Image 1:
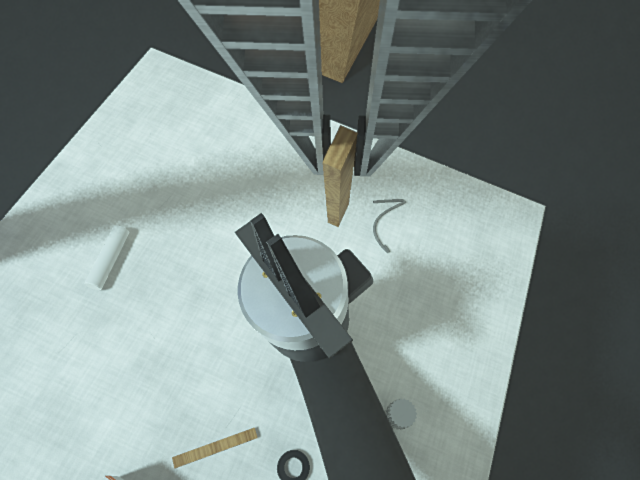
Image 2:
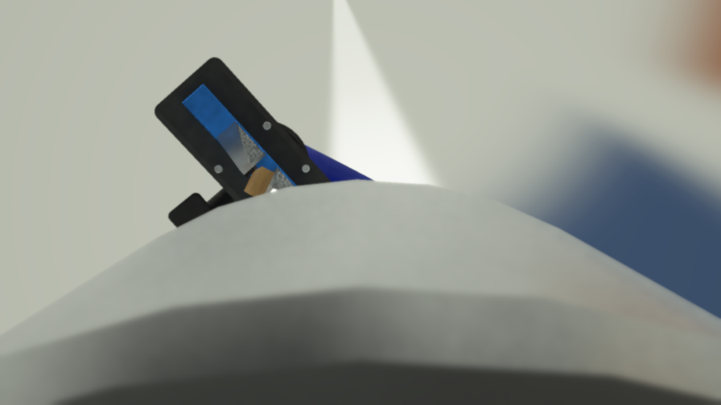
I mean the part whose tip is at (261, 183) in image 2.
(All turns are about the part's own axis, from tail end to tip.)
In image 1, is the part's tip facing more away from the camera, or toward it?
Away
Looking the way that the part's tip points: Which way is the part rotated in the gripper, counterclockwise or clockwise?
Clockwise
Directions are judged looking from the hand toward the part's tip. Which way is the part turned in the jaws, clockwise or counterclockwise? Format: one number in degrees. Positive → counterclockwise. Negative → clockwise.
-22
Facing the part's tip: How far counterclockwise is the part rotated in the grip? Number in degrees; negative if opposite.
22
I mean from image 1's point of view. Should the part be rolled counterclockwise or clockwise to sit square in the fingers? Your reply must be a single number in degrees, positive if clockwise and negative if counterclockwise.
-22
